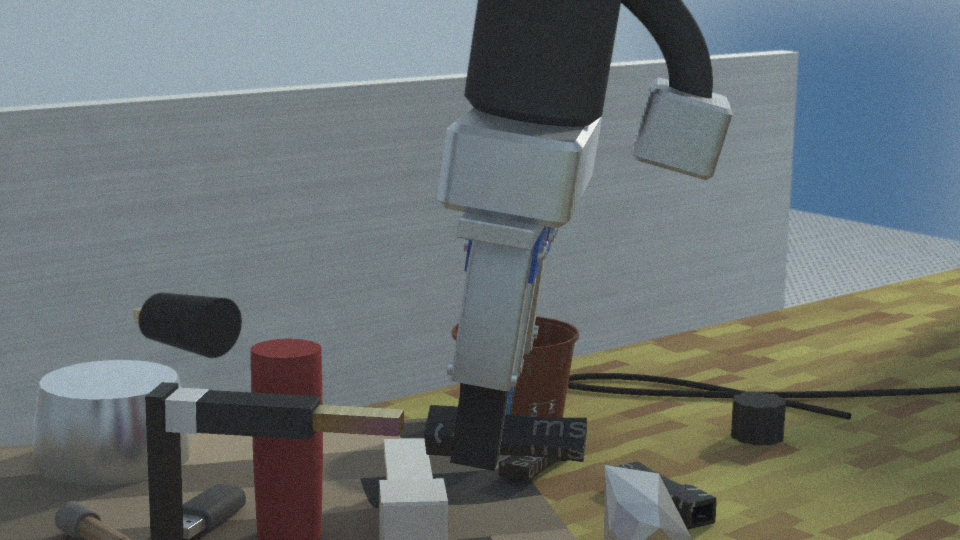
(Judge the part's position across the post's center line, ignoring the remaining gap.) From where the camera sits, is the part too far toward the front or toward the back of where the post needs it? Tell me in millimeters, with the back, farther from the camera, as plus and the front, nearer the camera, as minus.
-4.2 mm
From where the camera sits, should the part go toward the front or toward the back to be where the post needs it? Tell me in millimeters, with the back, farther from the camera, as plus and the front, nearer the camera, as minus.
+4.2 mm
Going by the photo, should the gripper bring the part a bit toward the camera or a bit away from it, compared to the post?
A bit away from the camera, 4.2 mm.
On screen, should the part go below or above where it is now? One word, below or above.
above
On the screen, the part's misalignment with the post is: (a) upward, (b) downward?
(b) downward
